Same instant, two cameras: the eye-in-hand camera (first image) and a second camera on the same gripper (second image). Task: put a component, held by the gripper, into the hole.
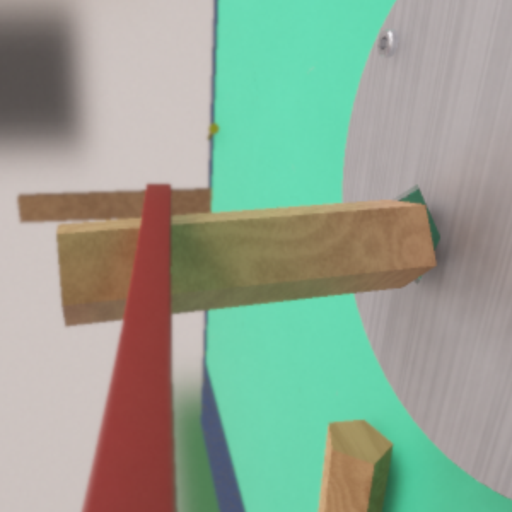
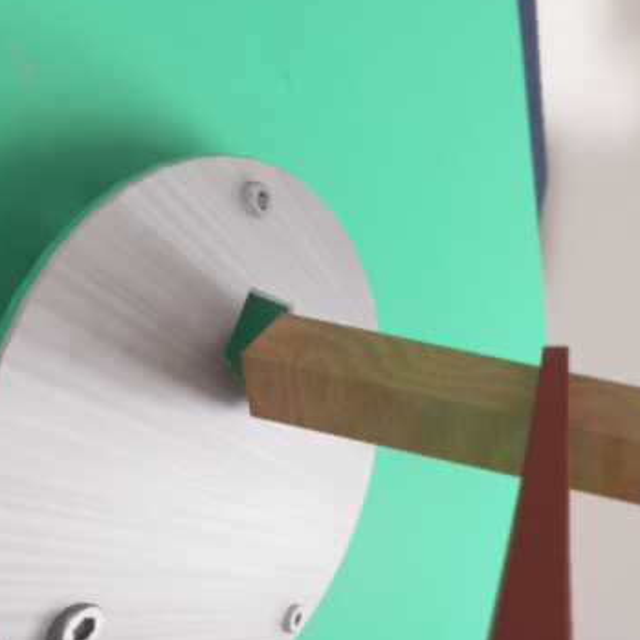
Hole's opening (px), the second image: [266, 344]
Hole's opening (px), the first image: [408, 233]
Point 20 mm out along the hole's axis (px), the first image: [330, 237]
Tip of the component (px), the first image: [404, 241]
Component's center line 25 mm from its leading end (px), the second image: [392, 392]
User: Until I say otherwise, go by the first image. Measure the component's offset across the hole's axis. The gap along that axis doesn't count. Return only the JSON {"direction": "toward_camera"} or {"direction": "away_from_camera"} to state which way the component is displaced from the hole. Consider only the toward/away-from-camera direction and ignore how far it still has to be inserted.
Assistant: {"direction": "toward_camera"}
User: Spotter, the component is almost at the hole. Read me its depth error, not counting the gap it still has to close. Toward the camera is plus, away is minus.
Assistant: +4.5 mm
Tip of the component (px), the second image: [277, 367]
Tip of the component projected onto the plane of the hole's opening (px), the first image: [419, 240]
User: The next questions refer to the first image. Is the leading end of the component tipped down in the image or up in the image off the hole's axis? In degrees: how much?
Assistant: Up, 2 deg
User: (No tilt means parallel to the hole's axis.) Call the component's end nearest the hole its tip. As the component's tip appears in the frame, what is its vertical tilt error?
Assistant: Tip tilted up
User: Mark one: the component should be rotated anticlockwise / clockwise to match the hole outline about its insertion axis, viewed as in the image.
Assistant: anticlockwise
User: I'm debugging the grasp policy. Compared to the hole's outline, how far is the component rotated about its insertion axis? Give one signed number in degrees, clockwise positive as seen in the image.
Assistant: 24°
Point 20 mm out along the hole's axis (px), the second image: [359, 354]
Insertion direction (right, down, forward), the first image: [0.99, -0.04, 0.11]
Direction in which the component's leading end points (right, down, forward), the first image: [0.98, -0.08, 0.20]
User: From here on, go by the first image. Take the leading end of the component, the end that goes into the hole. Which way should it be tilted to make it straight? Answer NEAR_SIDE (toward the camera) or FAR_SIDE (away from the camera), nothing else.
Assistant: NEAR_SIDE
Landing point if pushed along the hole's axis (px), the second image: [259, 365]
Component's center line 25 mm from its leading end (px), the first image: [306, 250]
